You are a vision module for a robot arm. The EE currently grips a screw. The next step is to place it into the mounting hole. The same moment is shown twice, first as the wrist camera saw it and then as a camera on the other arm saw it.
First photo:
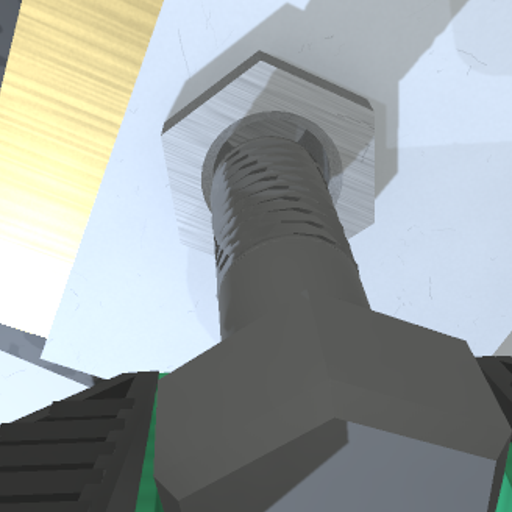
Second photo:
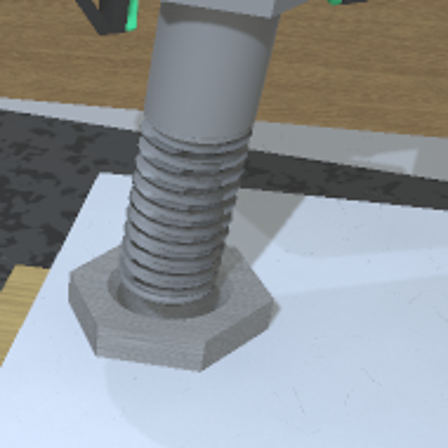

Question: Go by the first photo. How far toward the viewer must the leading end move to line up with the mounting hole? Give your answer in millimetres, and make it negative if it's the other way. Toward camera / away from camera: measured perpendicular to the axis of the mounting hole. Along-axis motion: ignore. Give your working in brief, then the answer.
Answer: The first photo: leading end at (266, 187), mounting hole at (272, 181)
The second photo: leading end at (166, 277), mounting hole at (169, 285)
Let g be the gap along the axis, d the offset away from the first photo's camera, and s the offset to the right in the first photo
s ≈ -1.0 mm
In the first photo it looks 0.9 mm out along the axis: 0.4 g + 0.92 d + 0.01 s = 0.9
In the second photo it looks 1.3 mm out along the axis: 0.87 g - 0.46 d + 0.2 s = 1.3
Solving: g = 1.8 mm, d = 0.2 mm
So: 0.2
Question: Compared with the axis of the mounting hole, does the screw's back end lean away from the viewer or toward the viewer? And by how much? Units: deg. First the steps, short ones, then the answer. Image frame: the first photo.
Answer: If it were straight, the screw would be seen about 24° from end-on
It's seen about 28° from end-on
Its back end leans 28 - 24 = 4° away from the viewer, so its leading end points toward the viewer
So: 4° away
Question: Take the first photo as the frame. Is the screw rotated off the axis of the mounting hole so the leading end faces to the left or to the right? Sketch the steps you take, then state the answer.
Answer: Leading end at (266, 187)
50 mm back along its center line: (309, 392)
If it were straight, that would be at (286, 371)
The difference has a component of 20.2 px to the right
At about 8.93 px/mm, that's 20.2 / 8.93 = 2.3 mm
Its back end leans asin(2.3 / 50) = 3° that way, so its leading end points to the left
So: Left
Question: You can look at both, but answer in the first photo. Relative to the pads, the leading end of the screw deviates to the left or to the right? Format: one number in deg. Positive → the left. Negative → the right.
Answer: 4
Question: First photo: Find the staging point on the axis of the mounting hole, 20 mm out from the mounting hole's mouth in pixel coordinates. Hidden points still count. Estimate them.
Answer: (278, 234)
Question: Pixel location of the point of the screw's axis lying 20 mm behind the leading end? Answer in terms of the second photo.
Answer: (185, 179)
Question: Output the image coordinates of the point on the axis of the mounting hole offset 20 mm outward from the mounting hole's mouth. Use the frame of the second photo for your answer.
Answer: (182, 185)
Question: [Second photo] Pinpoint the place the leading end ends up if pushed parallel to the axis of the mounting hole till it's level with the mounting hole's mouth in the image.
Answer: (165, 286)
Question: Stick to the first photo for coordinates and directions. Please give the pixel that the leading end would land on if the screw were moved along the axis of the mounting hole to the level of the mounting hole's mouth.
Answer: (266, 182)
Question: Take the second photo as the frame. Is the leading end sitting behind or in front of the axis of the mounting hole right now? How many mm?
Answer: 0.6 mm in front
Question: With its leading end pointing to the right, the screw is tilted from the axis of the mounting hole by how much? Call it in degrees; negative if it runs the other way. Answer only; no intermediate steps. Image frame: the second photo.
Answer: -4
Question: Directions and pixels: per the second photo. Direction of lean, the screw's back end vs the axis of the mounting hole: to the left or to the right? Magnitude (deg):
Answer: 4° right
